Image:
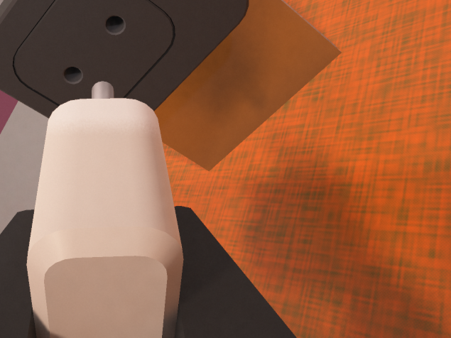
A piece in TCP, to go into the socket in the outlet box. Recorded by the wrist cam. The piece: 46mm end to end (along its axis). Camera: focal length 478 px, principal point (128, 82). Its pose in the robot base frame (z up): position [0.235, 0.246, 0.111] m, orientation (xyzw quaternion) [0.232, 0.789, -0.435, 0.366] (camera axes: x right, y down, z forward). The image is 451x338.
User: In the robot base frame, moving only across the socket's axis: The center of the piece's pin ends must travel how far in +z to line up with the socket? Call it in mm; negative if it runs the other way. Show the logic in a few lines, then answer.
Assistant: Move right ≈ -2.6 mm, along [-0.59, 0.00, -0.81]
Move away from the camera ≈ -0.9 mm, along [0.81, 0.00, -0.59]
z: -2.6 × -0.81 + -0.9 × -0.59 = 2.6 mm
Answer: 2.6
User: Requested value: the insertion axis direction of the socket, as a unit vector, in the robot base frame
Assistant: [0.00, -1.00, 0.00]
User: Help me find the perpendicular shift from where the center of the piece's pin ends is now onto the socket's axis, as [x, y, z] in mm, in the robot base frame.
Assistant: [0.8, 0.0, 2.6]
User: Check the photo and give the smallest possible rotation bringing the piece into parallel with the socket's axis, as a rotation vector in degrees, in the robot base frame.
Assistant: [0, 0, 0]
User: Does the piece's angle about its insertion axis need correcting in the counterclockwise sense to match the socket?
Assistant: No.
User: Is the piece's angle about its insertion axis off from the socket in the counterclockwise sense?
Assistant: Yes.
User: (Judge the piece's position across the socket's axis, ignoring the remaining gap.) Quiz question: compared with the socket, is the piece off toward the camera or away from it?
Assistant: Away from it
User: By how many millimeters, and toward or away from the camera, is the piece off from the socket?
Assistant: 0.9 mm away from the camera.
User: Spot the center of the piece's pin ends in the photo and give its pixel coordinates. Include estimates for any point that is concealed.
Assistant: (103, 127)
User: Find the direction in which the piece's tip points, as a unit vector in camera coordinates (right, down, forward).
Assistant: [-0.06, -0.51, 0.86]
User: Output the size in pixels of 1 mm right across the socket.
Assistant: 3.7
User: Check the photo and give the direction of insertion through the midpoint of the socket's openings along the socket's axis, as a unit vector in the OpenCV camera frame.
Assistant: [-0.05, -0.51, 0.86]
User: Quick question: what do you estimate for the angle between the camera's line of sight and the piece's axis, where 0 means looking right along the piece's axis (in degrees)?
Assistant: 36
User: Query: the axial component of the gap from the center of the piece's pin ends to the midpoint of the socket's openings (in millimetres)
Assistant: 33.7
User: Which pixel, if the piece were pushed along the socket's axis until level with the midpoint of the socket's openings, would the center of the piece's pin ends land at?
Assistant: (102, 53)
